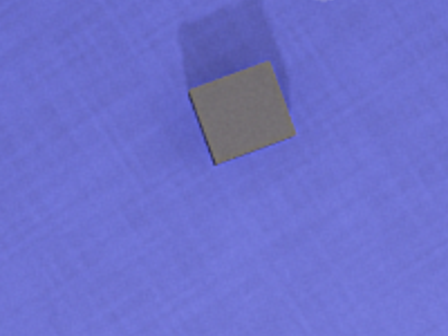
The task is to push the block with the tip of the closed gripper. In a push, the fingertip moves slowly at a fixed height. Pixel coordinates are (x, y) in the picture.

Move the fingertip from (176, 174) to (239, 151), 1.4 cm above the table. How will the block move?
It slides, and turns counterclockwise by about 40° (seen from above).

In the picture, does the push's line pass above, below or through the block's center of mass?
Below it

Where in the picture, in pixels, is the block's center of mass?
(241, 114)

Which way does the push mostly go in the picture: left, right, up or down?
right
